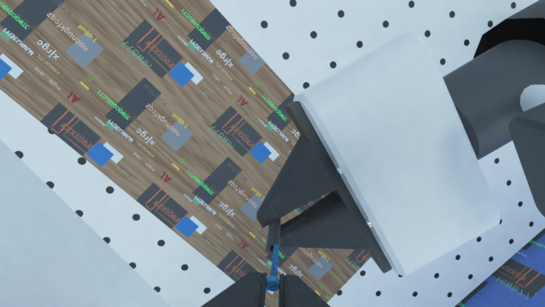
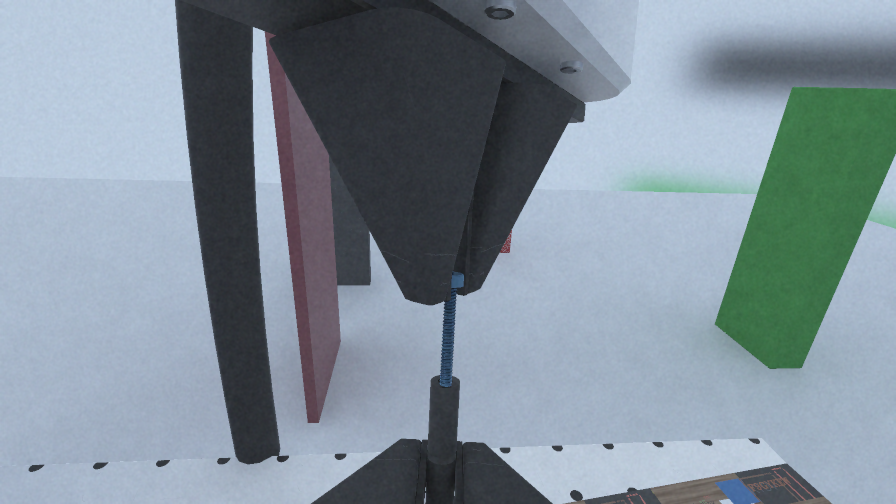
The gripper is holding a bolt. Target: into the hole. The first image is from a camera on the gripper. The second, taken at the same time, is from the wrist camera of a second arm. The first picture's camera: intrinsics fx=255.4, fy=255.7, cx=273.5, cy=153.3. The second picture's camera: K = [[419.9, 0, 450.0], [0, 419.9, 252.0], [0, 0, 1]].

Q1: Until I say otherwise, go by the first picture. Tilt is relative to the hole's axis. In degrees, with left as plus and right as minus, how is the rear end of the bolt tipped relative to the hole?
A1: +2°

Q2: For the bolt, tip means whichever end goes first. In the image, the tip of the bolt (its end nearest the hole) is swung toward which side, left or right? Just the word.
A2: right

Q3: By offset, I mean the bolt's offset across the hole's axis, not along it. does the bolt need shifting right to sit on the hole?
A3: no

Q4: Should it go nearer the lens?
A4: No

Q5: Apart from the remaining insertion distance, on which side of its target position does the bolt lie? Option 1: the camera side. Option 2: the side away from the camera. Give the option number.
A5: 1
